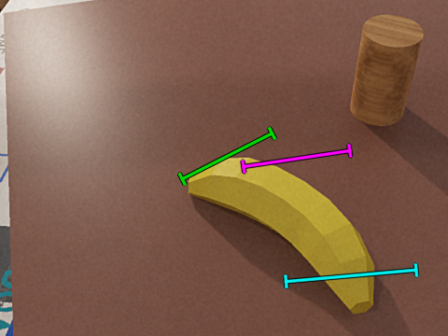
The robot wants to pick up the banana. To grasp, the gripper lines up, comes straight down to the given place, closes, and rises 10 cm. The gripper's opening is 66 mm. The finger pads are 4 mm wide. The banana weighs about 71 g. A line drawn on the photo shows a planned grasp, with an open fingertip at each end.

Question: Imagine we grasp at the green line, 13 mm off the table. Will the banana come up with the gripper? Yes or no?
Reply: No
